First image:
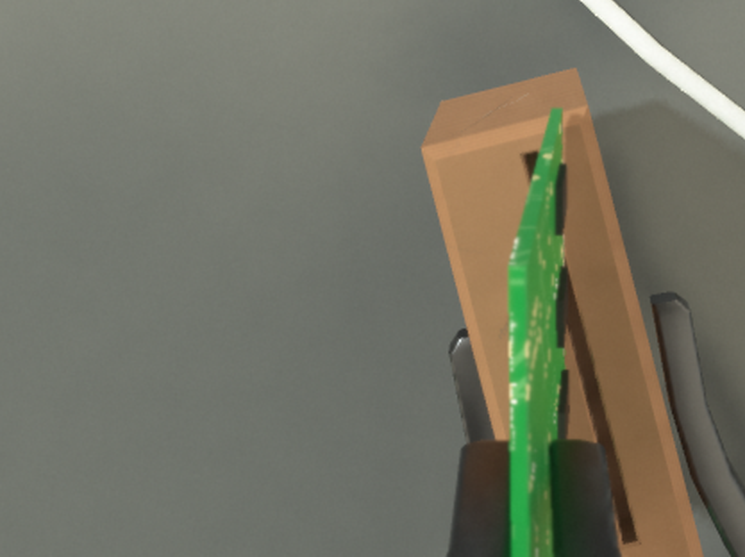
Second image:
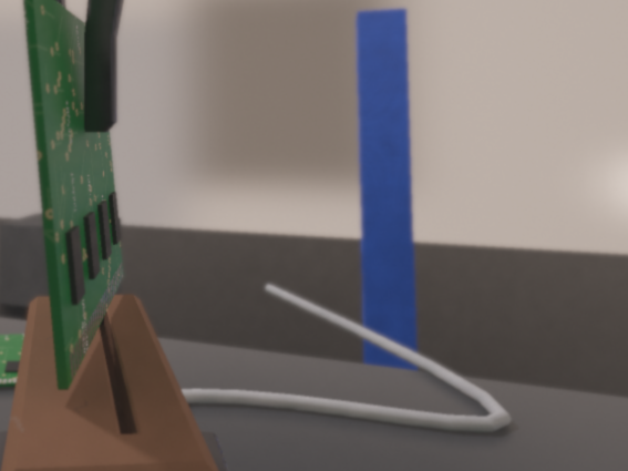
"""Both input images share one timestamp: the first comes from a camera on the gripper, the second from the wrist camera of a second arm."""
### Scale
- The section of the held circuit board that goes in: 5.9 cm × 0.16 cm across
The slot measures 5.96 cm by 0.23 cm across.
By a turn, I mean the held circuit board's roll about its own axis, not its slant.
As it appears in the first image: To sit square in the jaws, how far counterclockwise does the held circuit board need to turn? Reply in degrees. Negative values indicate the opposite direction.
0
